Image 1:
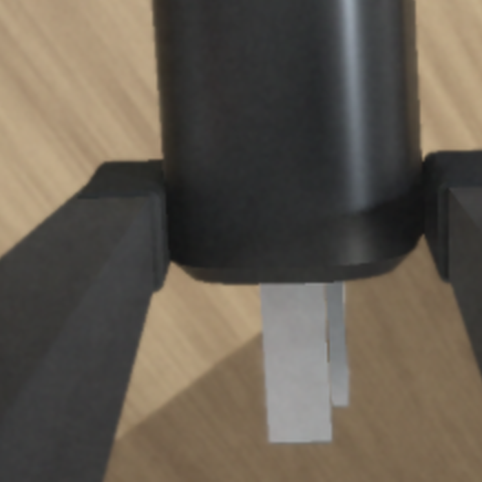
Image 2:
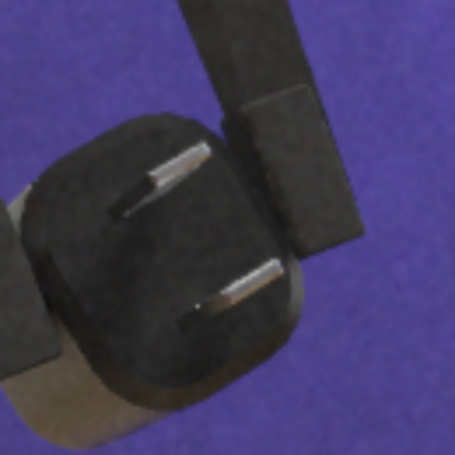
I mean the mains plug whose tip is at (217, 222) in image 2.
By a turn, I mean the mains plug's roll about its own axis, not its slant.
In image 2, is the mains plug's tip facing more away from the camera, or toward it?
Toward
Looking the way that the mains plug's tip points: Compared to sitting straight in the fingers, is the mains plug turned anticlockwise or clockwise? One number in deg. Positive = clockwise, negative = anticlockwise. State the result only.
10
